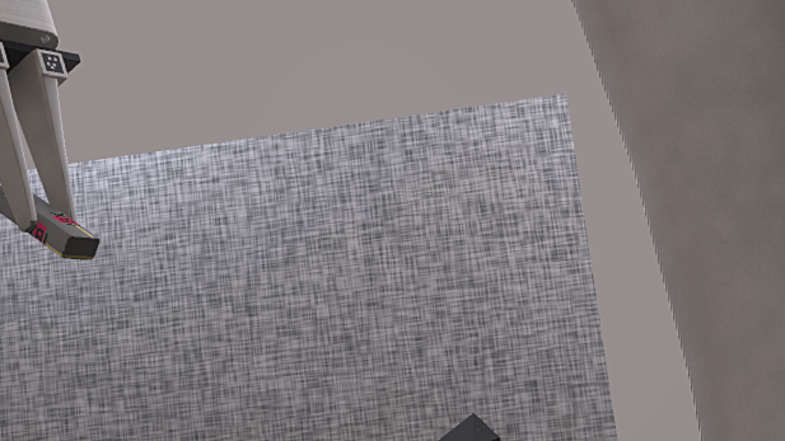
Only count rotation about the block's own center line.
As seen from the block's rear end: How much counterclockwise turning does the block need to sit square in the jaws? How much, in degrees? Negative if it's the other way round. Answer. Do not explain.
-0.9
